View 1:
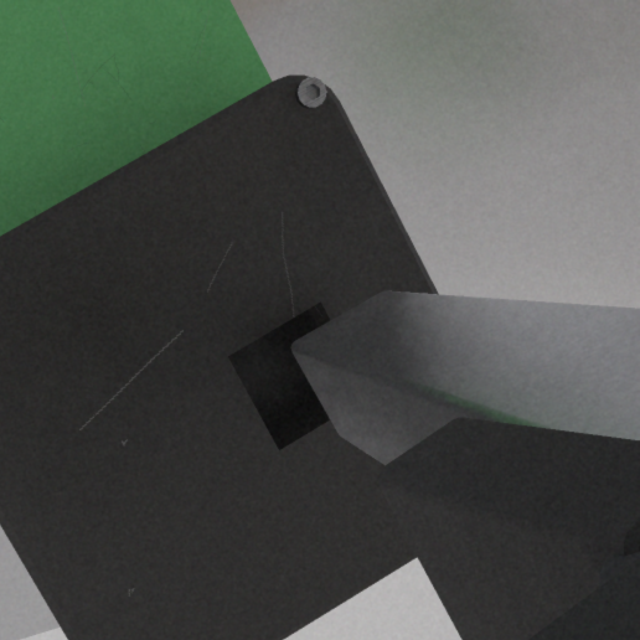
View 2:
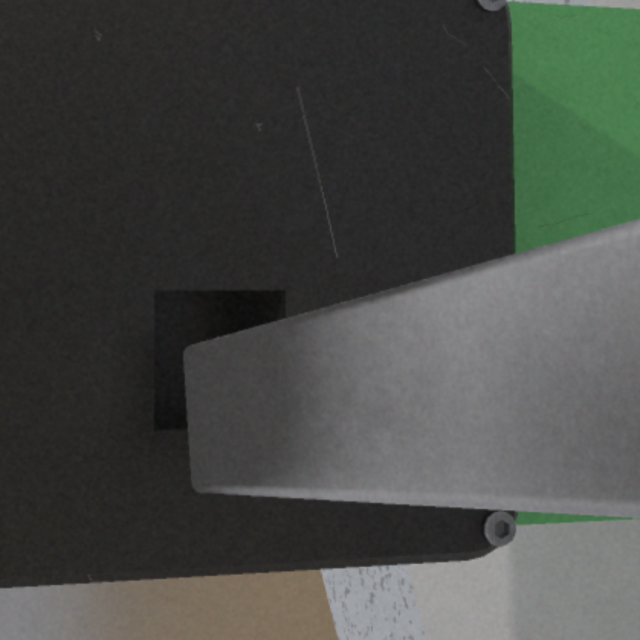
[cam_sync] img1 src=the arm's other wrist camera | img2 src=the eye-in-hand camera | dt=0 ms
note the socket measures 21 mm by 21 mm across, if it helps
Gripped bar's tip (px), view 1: (365, 365)
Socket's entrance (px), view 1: (299, 376)
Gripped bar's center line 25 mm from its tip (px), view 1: (413, 381)
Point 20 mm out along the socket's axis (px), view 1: (343, 384)
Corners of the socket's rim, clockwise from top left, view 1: (227, 356), (320, 301), (370, 395), (279, 450)
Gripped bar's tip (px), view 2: (255, 415)
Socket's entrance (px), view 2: (220, 359)
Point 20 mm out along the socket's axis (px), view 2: (269, 369)
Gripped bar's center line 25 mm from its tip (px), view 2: (337, 406)
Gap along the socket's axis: 15.4 mm
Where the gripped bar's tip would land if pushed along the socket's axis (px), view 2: (218, 403)
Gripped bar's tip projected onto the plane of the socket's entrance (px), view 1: (330, 360)

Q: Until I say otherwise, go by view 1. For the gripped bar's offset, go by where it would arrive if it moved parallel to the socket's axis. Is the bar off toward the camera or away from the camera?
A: away from the camera

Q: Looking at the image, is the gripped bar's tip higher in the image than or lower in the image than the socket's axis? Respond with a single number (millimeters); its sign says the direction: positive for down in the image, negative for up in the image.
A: -3.8

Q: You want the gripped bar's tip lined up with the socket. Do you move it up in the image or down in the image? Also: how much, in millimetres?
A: 3.8 mm down

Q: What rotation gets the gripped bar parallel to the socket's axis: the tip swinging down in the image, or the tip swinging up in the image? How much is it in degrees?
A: 4° down

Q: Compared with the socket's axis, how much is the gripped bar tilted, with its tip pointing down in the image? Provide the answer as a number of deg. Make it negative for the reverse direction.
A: -4

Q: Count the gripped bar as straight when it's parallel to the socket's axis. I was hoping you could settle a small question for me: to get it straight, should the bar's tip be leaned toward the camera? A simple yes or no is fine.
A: Yes

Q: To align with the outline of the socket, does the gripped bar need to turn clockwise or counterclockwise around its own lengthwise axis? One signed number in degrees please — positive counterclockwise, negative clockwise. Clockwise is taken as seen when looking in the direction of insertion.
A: -1
